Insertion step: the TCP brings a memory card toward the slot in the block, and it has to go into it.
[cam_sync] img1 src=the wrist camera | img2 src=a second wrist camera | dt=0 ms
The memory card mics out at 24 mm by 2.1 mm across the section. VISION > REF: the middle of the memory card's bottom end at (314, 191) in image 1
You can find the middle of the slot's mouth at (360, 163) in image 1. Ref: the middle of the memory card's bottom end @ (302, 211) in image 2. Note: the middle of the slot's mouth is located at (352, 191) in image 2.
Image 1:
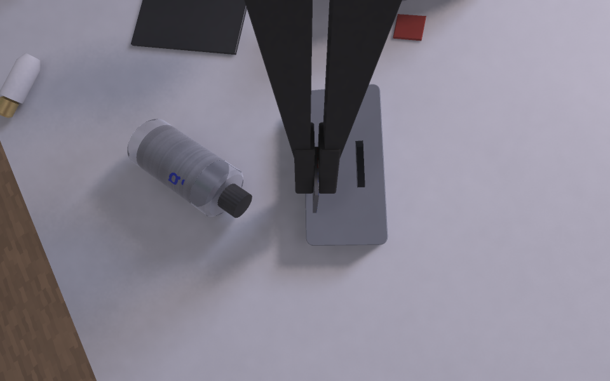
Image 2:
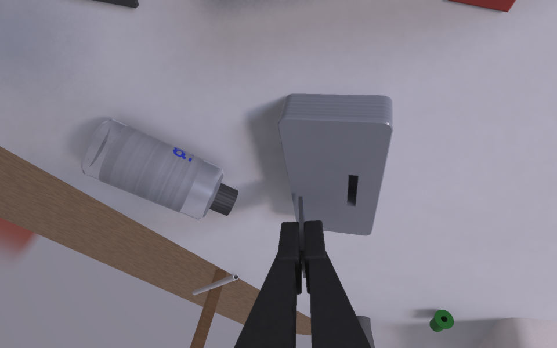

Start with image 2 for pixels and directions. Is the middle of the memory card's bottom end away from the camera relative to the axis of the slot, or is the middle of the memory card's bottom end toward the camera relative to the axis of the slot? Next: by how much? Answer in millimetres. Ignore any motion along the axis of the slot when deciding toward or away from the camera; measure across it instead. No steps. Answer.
17.4 mm away
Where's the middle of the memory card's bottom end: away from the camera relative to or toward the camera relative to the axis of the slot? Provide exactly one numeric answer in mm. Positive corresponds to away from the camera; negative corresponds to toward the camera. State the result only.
17.4
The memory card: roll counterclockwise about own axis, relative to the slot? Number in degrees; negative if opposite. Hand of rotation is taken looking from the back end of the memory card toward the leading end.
0.0
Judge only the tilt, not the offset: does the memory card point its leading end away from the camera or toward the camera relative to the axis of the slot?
Away
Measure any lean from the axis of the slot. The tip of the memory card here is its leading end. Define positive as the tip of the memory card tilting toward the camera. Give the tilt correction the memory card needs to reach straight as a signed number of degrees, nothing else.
10.2
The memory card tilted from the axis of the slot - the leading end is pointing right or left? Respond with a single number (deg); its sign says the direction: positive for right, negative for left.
-10.4
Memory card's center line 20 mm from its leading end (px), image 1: (315, 179)
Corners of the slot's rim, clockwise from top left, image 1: (355, 141), (363, 140), (365, 187), (357, 187)
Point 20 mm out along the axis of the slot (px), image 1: (358, 154)
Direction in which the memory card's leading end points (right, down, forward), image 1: [0.00, 0.31, 0.95]
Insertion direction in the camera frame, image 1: [0.20, 0.15, 0.97]
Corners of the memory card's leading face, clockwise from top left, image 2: (298, 196), (302, 195), (305, 225), (301, 225)
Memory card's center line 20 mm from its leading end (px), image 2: (303, 243)
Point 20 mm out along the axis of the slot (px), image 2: (349, 228)
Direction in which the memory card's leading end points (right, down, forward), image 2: [0.03, -0.68, 0.73]
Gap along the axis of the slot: 5.0 mm
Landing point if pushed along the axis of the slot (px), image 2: (303, 203)
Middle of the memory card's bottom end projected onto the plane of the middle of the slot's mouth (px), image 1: (316, 193)
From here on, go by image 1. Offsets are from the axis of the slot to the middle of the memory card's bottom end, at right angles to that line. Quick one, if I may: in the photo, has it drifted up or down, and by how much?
Down, 15.6 mm
